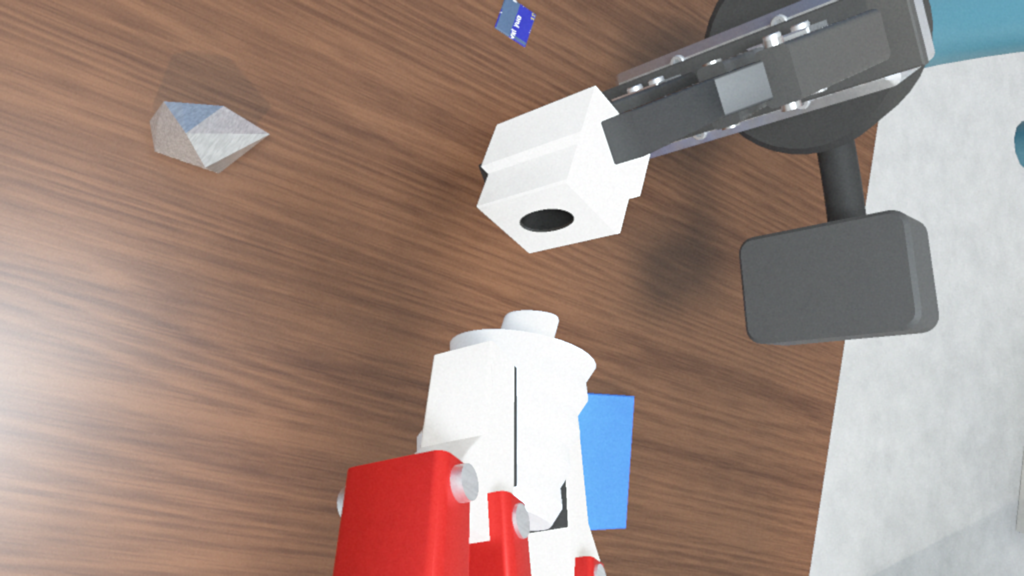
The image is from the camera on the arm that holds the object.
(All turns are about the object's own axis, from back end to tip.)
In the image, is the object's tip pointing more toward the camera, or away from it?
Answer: away
